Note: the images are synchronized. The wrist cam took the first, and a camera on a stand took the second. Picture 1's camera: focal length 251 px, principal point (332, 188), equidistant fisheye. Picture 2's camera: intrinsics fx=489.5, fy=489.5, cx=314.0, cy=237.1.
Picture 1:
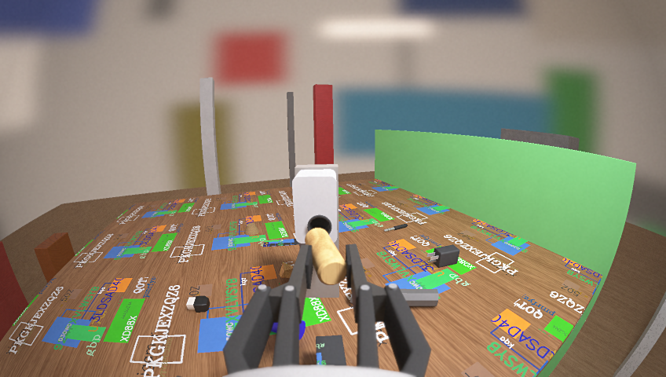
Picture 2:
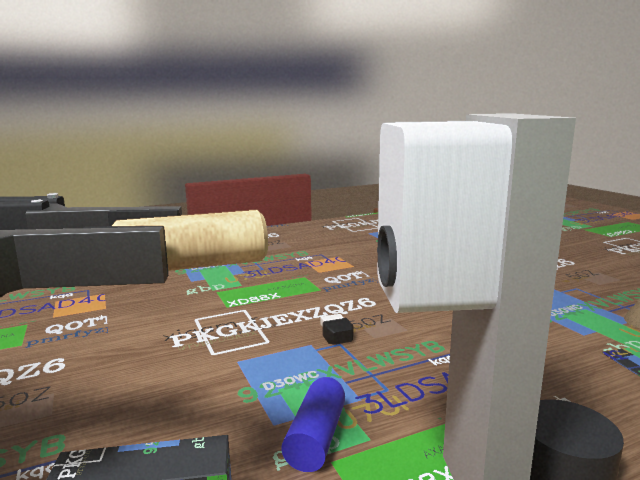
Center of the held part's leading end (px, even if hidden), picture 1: (316, 238)
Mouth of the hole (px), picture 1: (319, 227)
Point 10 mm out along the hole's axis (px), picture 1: (319, 231)
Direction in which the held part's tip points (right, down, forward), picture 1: [-0.25, -0.22, 0.94]
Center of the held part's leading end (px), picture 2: (263, 235)
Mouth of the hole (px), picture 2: (383, 256)
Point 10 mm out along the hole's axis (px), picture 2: (360, 257)
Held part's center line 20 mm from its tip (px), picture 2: (216, 239)
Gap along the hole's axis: 5.26 cm
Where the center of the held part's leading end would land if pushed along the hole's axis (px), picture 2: (383, 231)
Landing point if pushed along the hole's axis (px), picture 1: (319, 217)
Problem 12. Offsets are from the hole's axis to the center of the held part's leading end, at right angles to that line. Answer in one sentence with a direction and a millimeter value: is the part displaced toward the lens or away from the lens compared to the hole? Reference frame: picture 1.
It is displaced 11.5 mm toward the lens.
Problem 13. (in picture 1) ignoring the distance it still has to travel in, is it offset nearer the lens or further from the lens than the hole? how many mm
nearer the lens, 11.5 mm
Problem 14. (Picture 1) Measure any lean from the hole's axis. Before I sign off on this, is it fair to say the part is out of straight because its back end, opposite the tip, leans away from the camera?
No
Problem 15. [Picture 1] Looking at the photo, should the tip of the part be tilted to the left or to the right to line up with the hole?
To the right.
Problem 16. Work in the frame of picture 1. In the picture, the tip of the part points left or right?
left
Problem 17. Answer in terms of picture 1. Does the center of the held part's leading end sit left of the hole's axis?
Yes
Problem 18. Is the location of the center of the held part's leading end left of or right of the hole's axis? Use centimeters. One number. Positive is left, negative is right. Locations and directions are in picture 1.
0.15
